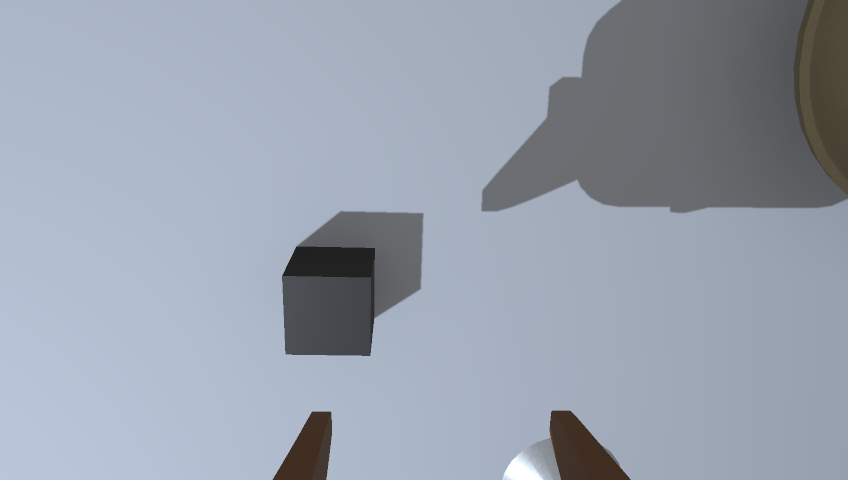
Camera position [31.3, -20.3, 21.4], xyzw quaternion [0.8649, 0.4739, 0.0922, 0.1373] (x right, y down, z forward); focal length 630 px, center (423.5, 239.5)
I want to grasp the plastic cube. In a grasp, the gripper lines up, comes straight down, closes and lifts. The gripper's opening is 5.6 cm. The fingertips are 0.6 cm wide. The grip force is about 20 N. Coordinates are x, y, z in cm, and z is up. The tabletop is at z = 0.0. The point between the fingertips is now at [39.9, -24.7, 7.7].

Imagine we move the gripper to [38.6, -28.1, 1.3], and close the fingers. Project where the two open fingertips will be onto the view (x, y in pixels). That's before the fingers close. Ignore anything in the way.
[250, 330] and [409, 330]

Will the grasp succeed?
Yes.

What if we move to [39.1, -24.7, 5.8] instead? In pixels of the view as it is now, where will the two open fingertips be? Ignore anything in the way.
[323, 361] and [522, 361]

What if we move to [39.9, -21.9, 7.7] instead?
[423, 369] and [646, 368]
